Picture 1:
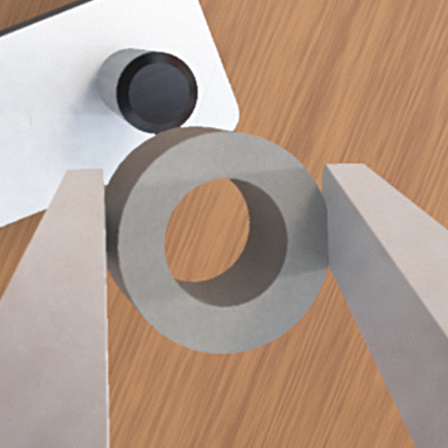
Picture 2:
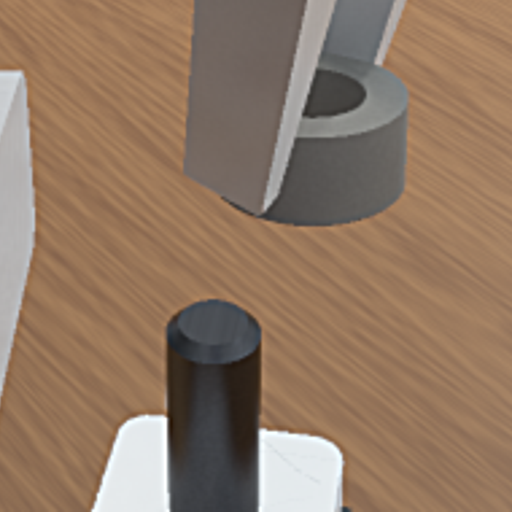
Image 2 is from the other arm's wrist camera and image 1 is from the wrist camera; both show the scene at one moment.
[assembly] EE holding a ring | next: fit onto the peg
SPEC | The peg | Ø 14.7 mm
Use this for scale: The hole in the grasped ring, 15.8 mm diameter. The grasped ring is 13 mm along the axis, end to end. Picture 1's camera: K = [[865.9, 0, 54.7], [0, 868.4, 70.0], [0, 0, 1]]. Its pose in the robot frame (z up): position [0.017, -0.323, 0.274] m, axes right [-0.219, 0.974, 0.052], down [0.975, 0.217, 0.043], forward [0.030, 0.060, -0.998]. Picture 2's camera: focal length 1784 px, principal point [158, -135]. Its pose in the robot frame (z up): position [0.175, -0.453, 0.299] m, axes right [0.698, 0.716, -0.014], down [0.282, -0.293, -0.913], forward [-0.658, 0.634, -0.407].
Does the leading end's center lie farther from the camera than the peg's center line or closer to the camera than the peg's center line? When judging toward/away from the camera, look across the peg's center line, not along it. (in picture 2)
Closer

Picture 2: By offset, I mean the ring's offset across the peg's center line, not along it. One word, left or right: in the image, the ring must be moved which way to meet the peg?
left

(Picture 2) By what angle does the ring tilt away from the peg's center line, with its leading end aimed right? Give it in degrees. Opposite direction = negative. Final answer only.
0

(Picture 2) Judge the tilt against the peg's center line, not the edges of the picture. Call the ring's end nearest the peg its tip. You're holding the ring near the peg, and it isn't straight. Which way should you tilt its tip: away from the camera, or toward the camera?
away

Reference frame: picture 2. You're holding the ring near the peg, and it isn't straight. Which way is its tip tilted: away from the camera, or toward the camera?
toward
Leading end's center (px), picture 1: [194, 224]
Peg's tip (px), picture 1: [159, 93]
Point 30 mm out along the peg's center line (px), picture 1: [196, 108]
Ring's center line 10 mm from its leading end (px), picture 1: [217, 237]
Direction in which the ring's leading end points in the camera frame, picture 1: [-0.14, 0.01, 0.99]
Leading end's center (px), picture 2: [307, 178]
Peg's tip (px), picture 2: [213, 321]
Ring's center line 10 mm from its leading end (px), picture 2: [308, 113]
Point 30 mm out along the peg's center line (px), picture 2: [212, 154]
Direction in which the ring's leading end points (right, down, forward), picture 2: [0.01, 0.95, 0.31]
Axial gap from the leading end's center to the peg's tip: 31.9 mm
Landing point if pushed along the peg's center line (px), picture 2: [303, 359]
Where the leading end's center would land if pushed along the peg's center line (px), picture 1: [155, 184]
